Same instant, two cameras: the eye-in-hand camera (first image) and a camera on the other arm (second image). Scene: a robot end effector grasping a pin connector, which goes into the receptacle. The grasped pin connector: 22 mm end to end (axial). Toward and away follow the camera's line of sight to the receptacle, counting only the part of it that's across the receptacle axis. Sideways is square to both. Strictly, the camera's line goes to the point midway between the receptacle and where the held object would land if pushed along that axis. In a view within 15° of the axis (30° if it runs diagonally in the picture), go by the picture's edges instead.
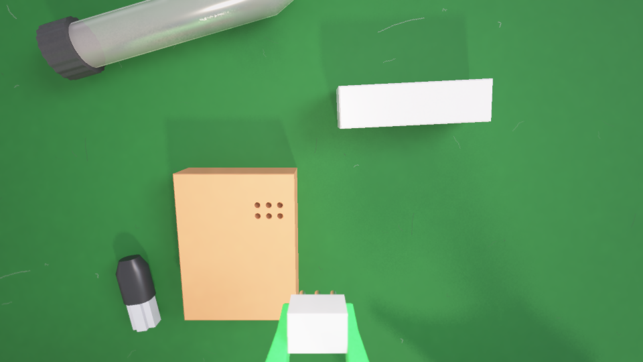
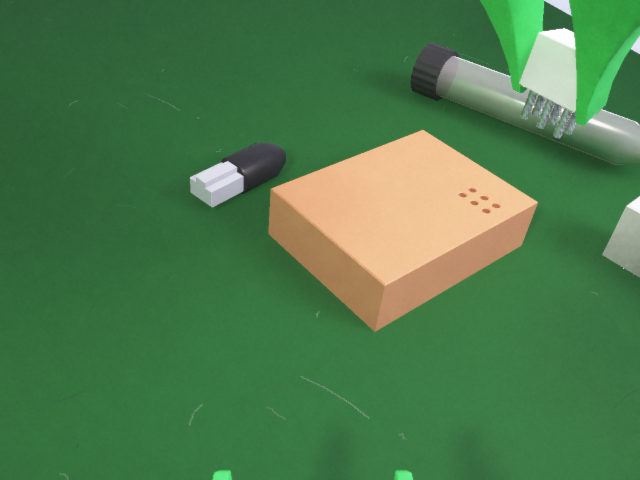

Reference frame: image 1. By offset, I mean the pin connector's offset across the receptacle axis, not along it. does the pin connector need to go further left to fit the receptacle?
yes
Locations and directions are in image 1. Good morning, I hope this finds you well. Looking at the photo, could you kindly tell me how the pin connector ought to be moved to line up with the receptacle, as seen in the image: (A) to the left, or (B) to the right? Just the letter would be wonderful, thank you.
A
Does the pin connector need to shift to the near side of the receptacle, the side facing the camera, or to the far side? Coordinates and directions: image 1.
near
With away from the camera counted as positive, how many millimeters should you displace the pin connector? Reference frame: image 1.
-12.3 mm
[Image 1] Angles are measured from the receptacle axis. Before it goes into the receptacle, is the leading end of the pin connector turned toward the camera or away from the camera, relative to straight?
away
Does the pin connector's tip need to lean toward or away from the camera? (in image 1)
It needs to lean toward the camera.
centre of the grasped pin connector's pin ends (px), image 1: [317, 300]
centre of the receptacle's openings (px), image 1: [268, 210]
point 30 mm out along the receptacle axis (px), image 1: [256, 232]
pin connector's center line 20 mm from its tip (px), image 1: [317, 331]
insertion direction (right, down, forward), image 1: [0.00, -0.19, 0.98]
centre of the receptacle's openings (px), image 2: [479, 199]
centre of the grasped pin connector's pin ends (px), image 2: [545, 125]
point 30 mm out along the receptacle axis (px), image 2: [503, 120]
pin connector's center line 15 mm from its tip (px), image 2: [569, 69]
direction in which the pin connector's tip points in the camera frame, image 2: [-0.18, 0.79, 0.58]
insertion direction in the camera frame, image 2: [-0.09, 0.76, 0.64]
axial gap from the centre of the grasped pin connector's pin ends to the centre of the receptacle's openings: 45.3 mm
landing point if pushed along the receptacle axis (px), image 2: [497, 258]
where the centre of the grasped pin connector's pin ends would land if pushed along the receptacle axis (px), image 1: [318, 249]
